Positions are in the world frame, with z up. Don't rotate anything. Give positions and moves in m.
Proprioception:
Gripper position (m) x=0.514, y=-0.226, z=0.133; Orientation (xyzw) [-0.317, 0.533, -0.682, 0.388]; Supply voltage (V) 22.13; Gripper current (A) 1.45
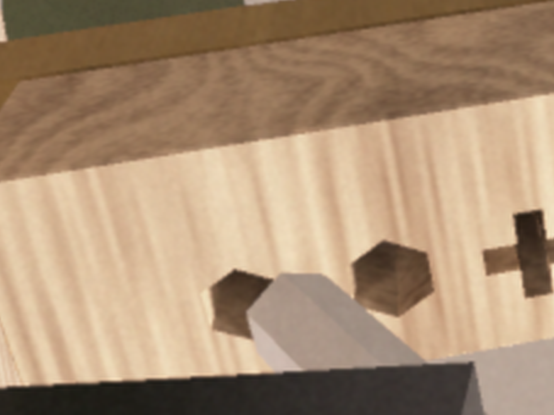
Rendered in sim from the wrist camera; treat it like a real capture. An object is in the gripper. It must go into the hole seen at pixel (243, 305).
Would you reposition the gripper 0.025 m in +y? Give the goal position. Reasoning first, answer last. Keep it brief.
Now at x=0.514, y=-0.226, z=0.133
Move by x=0.000, y=0.025, z=0.000
x: 0.514 + 0.000 = 0.514
y: -0.226 + 0.025 = -0.201
z: 0.133 + 0.000 = 0.133
=> x=0.514, y=-0.201, z=0.133
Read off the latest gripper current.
1.45 A
